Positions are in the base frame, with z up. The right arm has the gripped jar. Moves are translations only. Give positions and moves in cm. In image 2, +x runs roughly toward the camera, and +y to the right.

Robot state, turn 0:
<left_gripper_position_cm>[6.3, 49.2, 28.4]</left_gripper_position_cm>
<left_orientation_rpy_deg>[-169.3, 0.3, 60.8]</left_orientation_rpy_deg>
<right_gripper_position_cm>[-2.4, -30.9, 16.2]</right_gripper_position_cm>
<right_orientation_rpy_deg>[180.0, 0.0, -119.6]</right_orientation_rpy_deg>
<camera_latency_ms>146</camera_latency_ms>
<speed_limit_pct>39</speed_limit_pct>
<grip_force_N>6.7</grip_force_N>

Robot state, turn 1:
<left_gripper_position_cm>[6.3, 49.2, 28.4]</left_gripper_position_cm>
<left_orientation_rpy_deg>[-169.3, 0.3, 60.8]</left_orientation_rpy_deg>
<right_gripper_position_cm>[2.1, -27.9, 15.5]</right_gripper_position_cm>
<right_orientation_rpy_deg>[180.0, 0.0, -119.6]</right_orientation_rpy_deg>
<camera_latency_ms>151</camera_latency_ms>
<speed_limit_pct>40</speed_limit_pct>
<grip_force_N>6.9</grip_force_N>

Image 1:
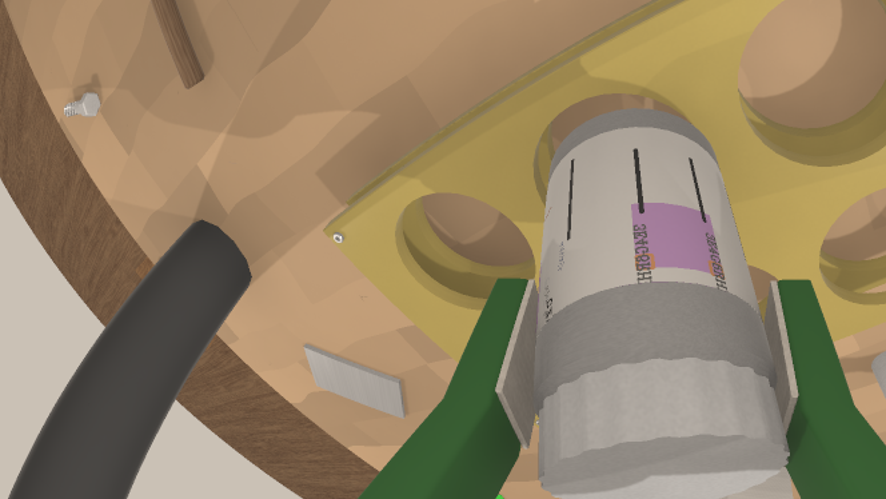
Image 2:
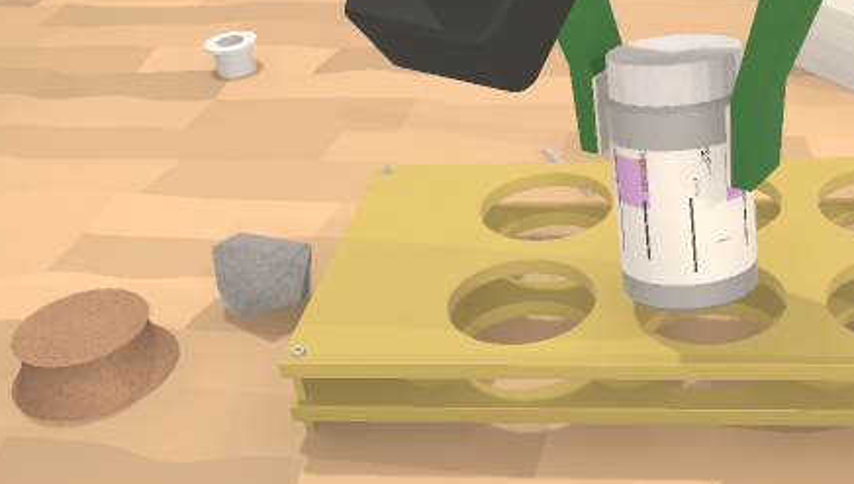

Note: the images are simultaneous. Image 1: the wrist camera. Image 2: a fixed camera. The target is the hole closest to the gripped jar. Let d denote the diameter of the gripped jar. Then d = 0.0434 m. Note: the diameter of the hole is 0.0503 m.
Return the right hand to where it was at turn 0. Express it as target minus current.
[-4.5, -3.0, 0.7]

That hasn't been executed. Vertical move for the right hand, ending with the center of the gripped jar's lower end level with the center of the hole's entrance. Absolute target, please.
[2.1, -27.9, 14.8]

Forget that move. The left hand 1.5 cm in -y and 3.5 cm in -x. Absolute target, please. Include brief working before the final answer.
Now at [6.3, 49.2, 28.4]
Move by [-3.5, -1.5, 0.0]
x: 6.3 - 3.5 = 2.8
y: 49.2 - 1.5 = 47.7
z: 28.4 + 0.0 = 28.4
Answer: [2.8, 47.7, 28.4]
